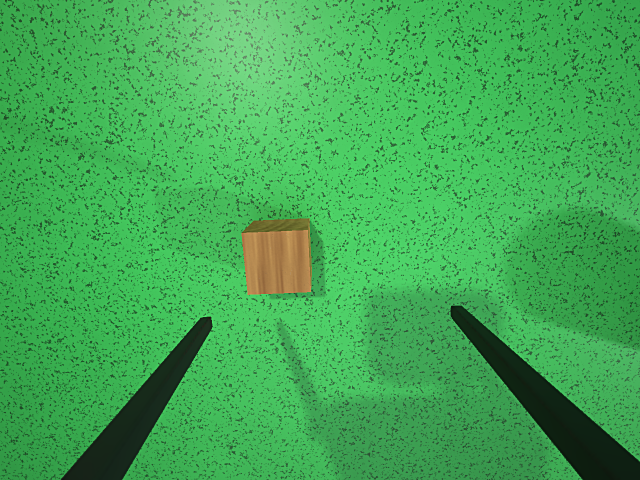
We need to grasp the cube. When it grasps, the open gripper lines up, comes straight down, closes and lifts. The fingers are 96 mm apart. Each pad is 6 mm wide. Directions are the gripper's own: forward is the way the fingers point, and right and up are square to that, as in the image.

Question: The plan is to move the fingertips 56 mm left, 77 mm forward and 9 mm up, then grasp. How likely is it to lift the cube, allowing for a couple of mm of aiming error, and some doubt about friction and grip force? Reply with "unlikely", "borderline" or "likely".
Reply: borderline
